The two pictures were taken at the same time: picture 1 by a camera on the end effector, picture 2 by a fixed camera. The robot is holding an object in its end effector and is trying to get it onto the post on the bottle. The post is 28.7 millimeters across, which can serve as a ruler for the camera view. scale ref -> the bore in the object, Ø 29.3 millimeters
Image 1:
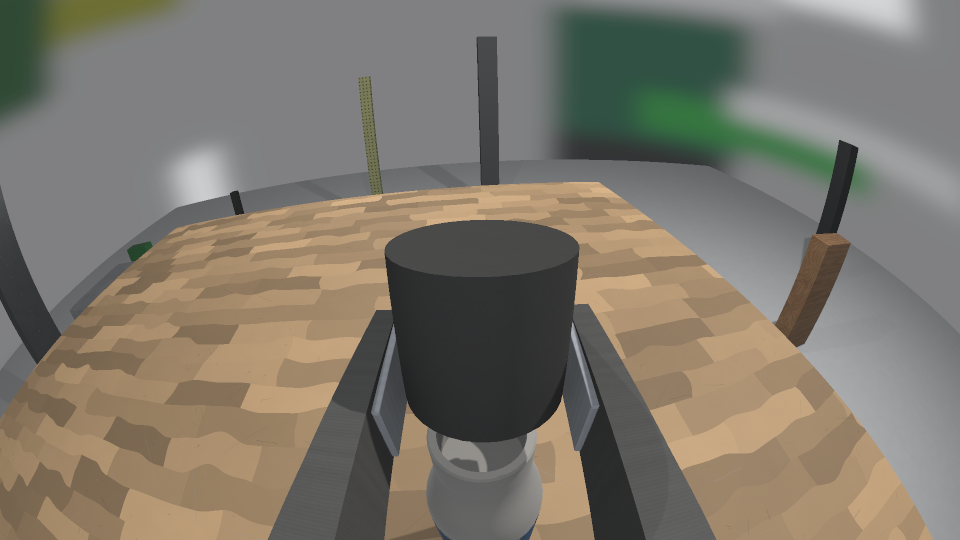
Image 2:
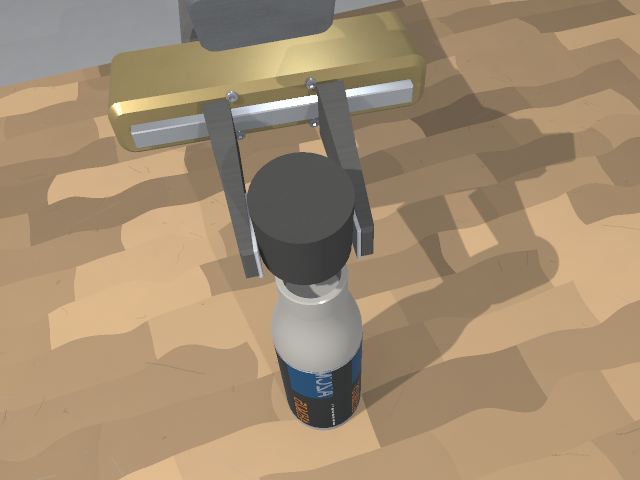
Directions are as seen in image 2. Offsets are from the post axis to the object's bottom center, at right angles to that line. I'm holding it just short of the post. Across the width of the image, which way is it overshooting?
To the left.

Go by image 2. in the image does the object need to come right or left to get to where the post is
right

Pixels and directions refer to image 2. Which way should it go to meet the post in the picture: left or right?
Right

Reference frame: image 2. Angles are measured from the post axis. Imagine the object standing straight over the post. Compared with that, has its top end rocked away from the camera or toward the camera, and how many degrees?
Toward the camera, 10 degrees.

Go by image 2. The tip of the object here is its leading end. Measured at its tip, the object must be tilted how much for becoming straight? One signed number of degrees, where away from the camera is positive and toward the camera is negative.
-10°
